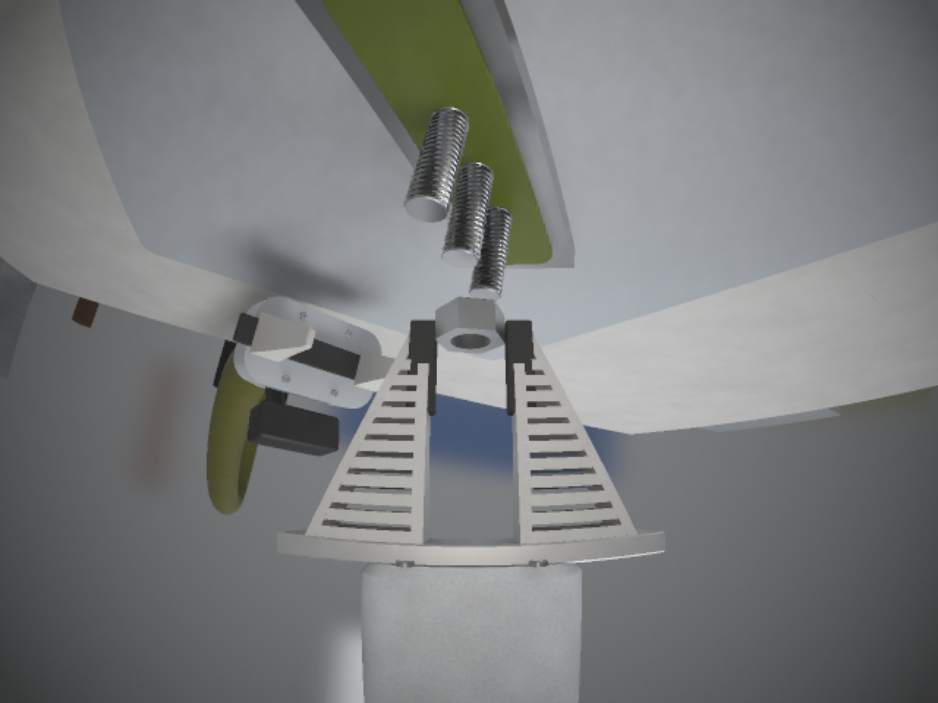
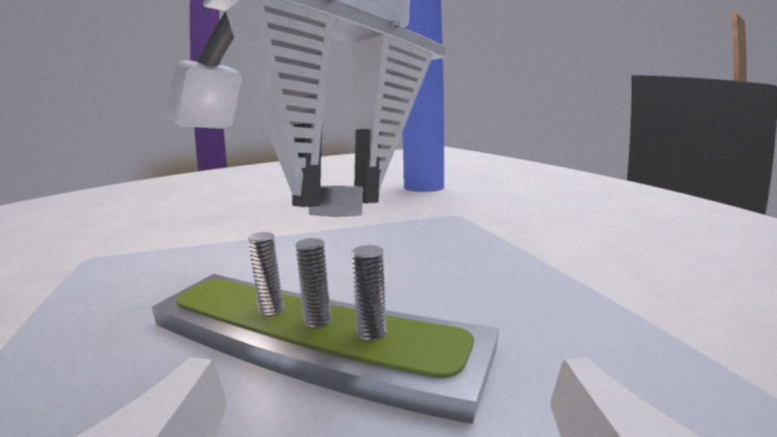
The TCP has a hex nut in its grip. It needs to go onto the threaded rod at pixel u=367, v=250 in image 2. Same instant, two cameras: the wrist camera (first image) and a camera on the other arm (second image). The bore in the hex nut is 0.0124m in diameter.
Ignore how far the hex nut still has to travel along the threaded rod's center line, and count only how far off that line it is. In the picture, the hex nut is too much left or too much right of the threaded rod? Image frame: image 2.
Too much left
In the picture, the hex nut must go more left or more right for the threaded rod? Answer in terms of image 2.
More right
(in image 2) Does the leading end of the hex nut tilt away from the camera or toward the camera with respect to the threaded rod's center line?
toward
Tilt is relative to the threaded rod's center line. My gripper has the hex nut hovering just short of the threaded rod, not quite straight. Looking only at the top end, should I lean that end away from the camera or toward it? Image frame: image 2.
Toward the camera.
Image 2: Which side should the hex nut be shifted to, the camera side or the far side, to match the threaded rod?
The camera side, 8 mm.
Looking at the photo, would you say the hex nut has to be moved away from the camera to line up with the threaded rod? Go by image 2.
No
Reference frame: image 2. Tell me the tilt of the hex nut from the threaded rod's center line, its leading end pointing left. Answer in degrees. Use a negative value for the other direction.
4
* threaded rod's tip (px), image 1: (484, 295)
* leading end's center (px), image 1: (470, 311)
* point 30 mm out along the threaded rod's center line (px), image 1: (471, 377)
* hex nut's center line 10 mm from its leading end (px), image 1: (470, 341)
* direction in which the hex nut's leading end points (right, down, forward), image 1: [0.00, -0.93, 0.36]
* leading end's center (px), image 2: (335, 213)
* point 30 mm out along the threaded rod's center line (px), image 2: (364, 168)
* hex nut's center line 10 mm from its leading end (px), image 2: (335, 187)
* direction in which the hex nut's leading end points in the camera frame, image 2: [-0.03, 0.99, 0.12]
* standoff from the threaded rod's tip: 12 mm
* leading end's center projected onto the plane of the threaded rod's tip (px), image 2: (337, 244)
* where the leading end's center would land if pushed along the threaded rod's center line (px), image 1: (476, 277)
